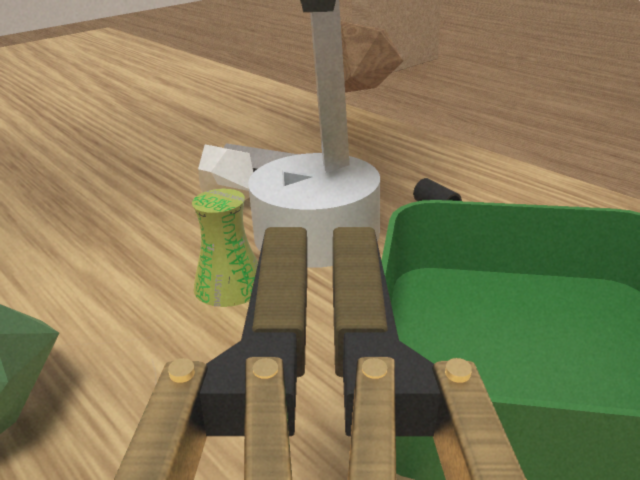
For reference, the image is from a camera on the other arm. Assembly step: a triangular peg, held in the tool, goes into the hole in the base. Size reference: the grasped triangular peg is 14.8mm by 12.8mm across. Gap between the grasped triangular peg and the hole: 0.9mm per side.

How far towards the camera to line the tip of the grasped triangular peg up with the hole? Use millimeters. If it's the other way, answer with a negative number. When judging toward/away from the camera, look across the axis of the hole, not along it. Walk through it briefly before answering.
Bottom at (332,166), hole at (294,177)
Gap along the axis ≈ 4.1 mm
Pushed straight in, it lands at (332,174)
Its miss has a component of 0.6 px further from the camera
Scale that way ≈ 0.84 px/mm
Offset = 0.6 / 0.84 = 0.7 mm
Answer: +0.7
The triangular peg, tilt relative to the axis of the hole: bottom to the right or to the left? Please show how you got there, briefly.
Bottom at (332,166)
50 mm back along its center line: (324,66)
If it were straight, that would be at (329,66)
The difference has a component of 4.3 px to the left
At about 2.17 px/mm, that's 4.3 / 2.17 = 2.0 mm
Its upper end leans asin(2.0 / 50) = 2° that way, so its bottom points to the right
Answer: Right
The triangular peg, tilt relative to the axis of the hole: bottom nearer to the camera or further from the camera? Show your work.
Bottom at (332,166)
50 mm back along its center line: (324,66)
If it were straight, that would be at (329,66)
The difference has a component of 1.1 px further from the camera
At about 0.6 px/mm, that's 1.1 / 0.6 = 1.8 mm
Its upper end leans asin(1.8 / 50) = 2° that way, so its bottom points nearer to the camera
Answer: Nearer
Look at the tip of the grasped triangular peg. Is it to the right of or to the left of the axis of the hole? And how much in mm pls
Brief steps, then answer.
Bottom at (332,166), hole at (294,177)
Gap along the axis ≈ 4.1 mm
Pushed straight in, it lands at (332,174)
Its miss has a component of 38.7 px to the right
Scale that way ≈ 2.0 px/mm
Offset = 38.7 / 2.0 = 19.4 mm
Answer: 19.4 mm right
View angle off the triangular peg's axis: 68°
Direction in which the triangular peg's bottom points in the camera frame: [0.08, 0.88, 0.47]
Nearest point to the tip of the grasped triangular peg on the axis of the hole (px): (293,169)
